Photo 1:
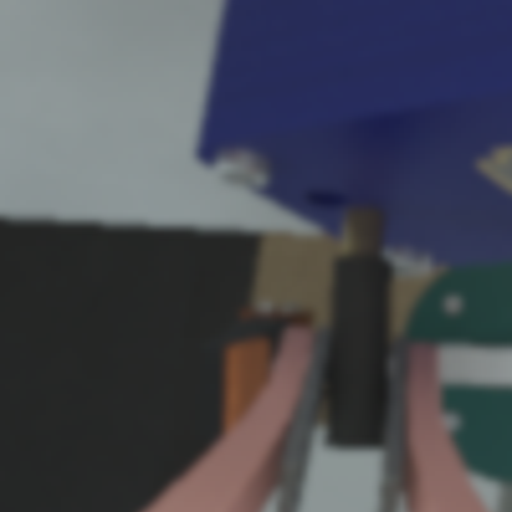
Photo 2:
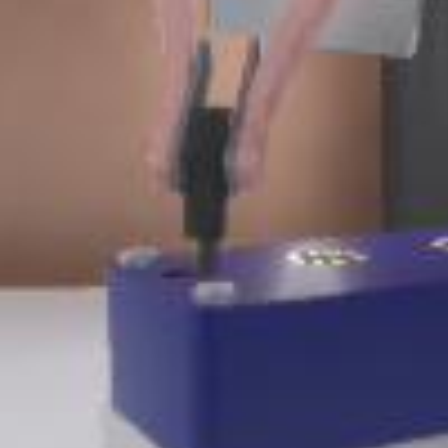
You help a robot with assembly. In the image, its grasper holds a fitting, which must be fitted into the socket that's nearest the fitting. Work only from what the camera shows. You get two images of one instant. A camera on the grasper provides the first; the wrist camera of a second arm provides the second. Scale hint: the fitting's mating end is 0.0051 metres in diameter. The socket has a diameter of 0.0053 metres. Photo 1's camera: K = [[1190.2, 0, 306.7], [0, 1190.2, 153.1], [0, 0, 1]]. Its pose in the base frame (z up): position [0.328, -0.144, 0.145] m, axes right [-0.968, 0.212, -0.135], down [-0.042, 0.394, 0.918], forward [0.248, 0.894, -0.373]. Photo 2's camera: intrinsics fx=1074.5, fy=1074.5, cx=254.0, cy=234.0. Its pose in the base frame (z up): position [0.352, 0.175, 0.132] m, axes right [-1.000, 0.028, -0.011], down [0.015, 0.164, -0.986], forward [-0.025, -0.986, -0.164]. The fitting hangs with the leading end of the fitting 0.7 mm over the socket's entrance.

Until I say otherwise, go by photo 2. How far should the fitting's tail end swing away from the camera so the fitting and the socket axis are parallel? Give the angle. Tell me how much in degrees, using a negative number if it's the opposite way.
4
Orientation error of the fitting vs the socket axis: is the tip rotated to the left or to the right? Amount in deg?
left, 4°
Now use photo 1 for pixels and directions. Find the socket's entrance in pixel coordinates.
(326, 199)
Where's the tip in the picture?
(365, 211)
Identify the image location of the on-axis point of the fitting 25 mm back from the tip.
(356, 418)
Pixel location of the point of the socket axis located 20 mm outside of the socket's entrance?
(304, 359)
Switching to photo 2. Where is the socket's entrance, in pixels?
(176, 273)
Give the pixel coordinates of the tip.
(202, 271)
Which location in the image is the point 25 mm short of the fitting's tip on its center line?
(209, 127)
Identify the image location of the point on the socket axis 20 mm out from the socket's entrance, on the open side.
(173, 160)
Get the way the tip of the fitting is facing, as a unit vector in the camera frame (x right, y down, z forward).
[-0.06, 0.97, 0.23]
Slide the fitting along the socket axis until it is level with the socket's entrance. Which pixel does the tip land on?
(202, 275)
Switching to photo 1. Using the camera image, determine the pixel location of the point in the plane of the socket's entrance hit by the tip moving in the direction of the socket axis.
(366, 206)
